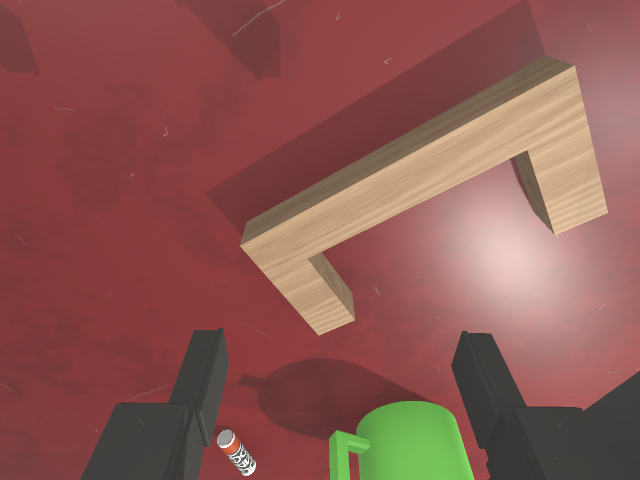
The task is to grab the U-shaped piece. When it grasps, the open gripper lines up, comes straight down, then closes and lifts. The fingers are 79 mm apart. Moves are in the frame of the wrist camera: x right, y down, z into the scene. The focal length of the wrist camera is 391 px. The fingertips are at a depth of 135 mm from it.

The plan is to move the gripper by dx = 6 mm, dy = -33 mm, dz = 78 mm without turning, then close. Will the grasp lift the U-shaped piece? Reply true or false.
false

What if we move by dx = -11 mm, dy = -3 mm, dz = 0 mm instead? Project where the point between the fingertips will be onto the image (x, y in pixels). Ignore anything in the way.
(308, 338)

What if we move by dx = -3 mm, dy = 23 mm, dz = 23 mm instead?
(330, 387)

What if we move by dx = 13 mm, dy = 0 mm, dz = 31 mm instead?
(369, 327)

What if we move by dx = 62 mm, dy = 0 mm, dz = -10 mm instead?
(538, 355)

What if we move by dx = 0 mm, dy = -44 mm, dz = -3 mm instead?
(342, 219)

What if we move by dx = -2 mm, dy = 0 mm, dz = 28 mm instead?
(332, 328)

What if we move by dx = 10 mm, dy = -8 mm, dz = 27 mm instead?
(363, 309)
